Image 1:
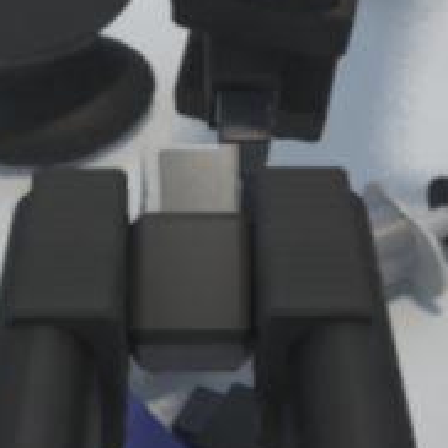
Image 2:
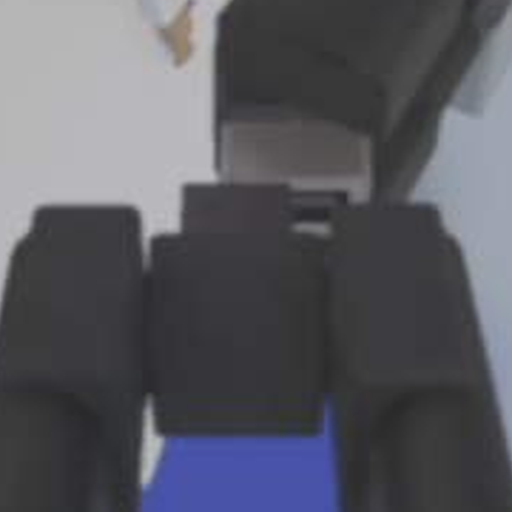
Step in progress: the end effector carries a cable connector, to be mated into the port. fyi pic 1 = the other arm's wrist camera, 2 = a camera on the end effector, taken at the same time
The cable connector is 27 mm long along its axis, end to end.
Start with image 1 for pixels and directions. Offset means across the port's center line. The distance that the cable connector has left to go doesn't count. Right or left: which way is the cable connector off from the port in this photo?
It's off to the right.

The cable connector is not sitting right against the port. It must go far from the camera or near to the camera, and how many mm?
Near to the camera, by 7.5 mm.

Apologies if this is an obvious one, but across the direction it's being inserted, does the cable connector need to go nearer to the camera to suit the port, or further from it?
nearer
